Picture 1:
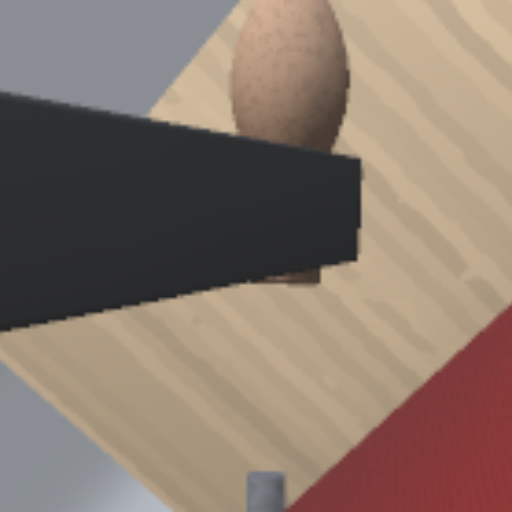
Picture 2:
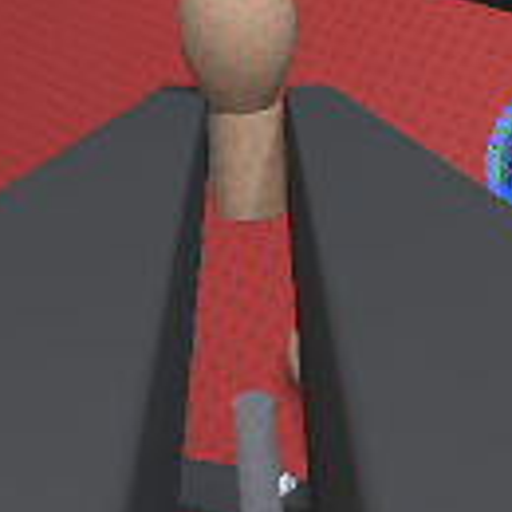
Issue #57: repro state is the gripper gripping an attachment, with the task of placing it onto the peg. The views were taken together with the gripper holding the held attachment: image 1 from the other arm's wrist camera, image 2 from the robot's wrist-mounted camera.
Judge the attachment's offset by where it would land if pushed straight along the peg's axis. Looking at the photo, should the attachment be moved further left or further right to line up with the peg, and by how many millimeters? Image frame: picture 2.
Further left, 2.6 mm

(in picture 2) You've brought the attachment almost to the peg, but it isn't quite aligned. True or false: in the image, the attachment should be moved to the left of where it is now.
True

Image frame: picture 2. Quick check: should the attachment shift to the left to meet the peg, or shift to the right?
It should shift to the left.
